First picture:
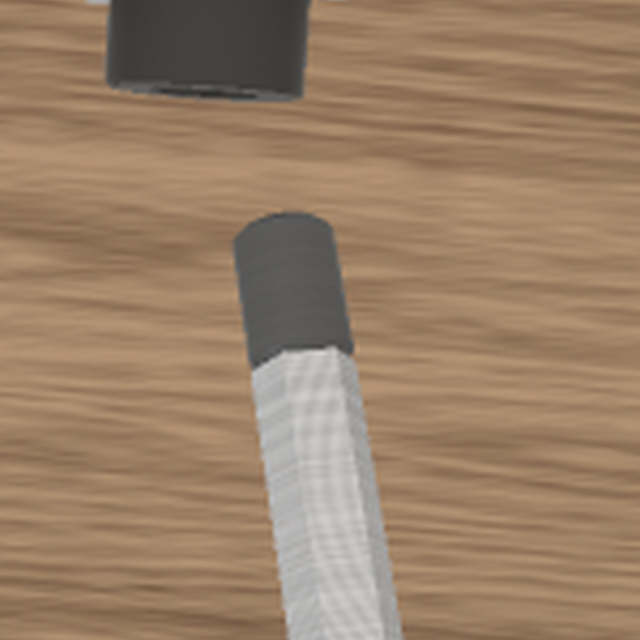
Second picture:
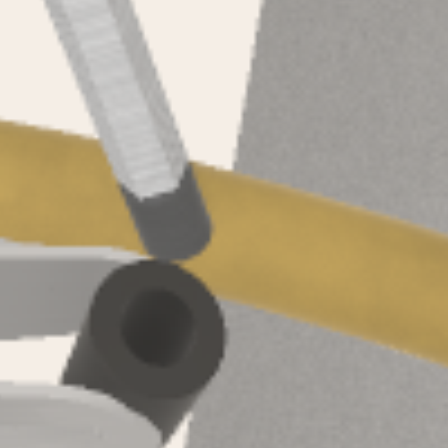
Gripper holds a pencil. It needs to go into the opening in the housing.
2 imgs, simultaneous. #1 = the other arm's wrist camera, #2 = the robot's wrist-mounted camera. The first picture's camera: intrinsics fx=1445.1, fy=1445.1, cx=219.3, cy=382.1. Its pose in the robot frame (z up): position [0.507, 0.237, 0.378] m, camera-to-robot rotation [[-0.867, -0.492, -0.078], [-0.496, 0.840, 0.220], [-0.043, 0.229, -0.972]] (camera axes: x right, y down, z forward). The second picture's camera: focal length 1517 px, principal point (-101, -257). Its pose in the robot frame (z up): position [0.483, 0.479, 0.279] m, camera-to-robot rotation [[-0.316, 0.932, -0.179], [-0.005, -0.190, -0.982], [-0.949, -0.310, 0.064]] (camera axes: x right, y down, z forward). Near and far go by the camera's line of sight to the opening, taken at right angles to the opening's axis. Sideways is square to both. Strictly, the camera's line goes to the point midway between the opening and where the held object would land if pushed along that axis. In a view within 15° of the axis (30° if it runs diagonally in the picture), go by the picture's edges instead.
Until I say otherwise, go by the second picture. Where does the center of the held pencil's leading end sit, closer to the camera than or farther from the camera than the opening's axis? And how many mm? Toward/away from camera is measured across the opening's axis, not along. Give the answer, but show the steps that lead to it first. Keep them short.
The second picture: leading end at (178, 236), opening at (157, 326)
The first picture: leading end at (281, 230), opening at (204, 93)
Let g be the gap along the axis, d the offset away from the second picture's camera, and s the offset to the right in the second picture
s ≈ -3.2 mm
In the second picture it looks 12.0 mm out along the axis: 0.34 g + 0.94 d + 0.02 s = 12.0
In the first picture it looks 13.0 mm out along the axis: 1.0 g + 0.02 d + 0.07 s = 13.0
Solving: g = 13.1 mm, d = 8.1 mm
Answer: Farther, 8.1 mm

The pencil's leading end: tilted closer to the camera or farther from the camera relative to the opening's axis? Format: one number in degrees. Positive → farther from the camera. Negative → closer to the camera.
-5

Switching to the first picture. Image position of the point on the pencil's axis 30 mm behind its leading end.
(327, 519)

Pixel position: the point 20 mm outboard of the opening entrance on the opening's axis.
(192, 292)

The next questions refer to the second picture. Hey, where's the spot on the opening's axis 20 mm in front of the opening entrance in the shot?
(182, 280)

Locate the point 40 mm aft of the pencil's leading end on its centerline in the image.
(102, 40)

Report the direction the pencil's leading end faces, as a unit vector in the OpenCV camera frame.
[0.34, 0.80, 0.50]

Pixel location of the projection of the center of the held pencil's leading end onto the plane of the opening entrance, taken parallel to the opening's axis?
(162, 268)

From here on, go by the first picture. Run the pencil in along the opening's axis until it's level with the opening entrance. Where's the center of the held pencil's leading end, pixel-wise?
(290, 97)

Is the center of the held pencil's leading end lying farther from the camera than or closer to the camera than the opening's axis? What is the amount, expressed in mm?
Closer, 1.1 mm

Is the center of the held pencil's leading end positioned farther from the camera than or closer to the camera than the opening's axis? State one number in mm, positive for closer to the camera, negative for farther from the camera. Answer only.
1.1
